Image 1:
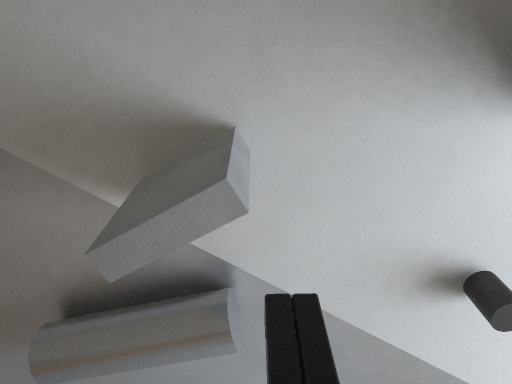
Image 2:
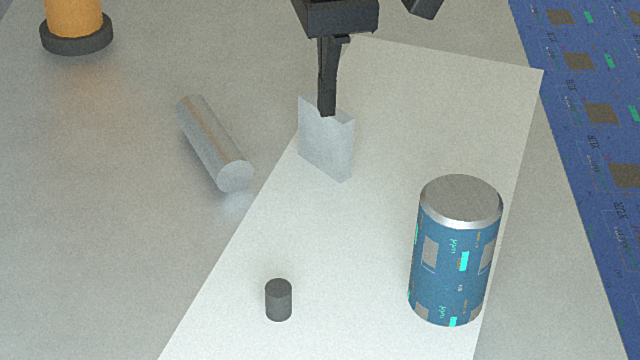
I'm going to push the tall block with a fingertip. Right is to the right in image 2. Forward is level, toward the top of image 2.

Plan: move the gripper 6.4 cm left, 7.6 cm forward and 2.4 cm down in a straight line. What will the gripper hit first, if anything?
Nothing
